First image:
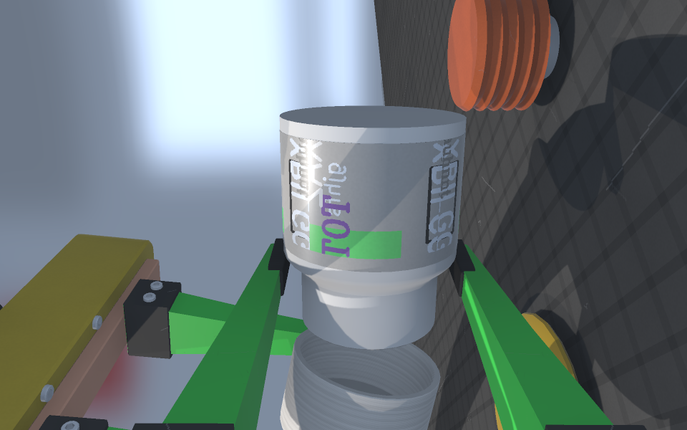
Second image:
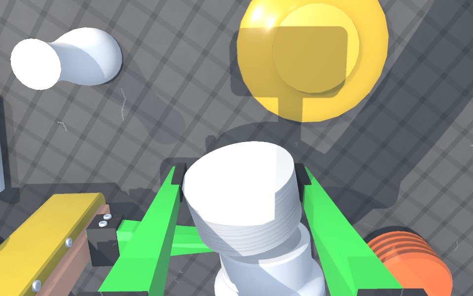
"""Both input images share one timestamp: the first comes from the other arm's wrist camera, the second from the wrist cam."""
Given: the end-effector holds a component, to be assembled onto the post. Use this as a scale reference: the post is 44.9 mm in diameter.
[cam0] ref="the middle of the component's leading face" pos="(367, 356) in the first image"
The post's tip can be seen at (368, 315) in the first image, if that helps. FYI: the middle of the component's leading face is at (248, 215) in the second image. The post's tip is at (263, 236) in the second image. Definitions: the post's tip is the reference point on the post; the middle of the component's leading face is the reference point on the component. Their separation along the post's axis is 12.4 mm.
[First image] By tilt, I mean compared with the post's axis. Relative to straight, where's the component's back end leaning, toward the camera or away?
It's leaning toward the camera.
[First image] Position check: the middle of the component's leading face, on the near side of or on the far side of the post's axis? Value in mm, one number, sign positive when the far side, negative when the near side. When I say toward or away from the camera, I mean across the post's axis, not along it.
-6
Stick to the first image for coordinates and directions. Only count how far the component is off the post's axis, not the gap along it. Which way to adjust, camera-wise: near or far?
Far.
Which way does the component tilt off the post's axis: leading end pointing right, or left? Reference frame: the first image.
right
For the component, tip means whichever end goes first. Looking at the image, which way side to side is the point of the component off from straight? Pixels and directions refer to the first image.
Right
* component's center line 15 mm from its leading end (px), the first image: (358, 396)
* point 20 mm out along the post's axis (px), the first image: (367, 366)
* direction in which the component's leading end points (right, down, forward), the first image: [0.20, -0.96, -0.20]
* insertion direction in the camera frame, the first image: [0.01, -0.95, -0.30]
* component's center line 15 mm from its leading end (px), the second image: (242, 190)
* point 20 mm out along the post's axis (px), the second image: (258, 199)
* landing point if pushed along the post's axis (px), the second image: (251, 238)
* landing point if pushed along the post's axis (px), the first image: (367, 323)
